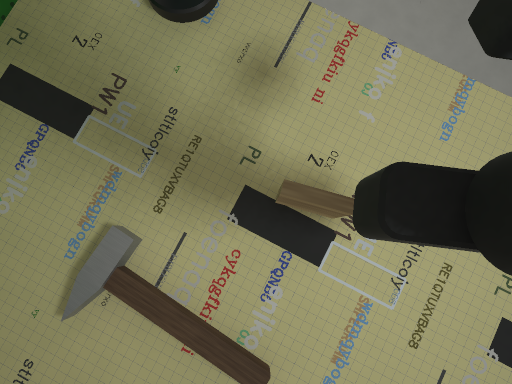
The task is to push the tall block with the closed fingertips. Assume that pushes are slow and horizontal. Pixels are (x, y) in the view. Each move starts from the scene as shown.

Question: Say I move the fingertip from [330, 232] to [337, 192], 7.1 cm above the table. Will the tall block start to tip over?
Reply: Yes

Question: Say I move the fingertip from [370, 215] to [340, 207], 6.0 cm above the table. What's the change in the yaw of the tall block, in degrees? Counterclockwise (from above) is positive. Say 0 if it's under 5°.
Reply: 0
